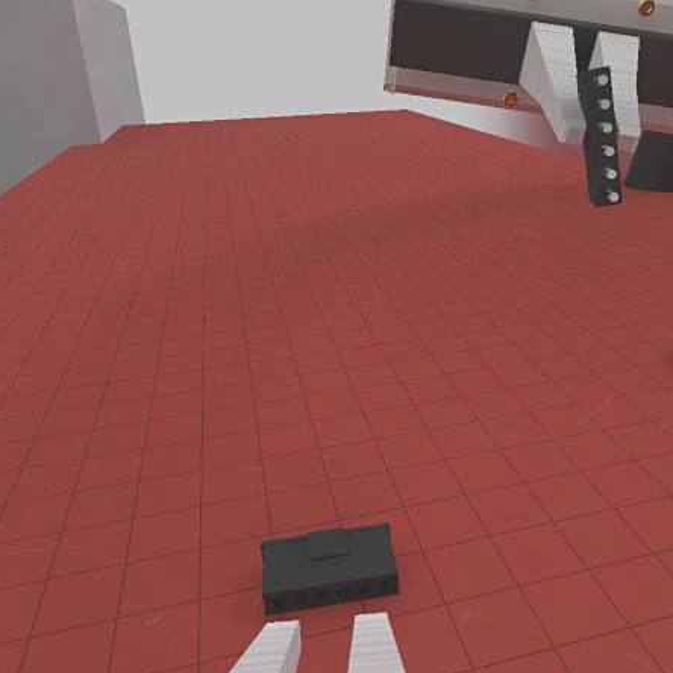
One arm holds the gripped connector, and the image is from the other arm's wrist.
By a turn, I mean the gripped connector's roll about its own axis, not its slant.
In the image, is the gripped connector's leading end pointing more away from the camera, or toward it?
toward

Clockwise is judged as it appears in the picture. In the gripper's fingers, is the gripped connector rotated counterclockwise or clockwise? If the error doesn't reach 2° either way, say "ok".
counterclockwise
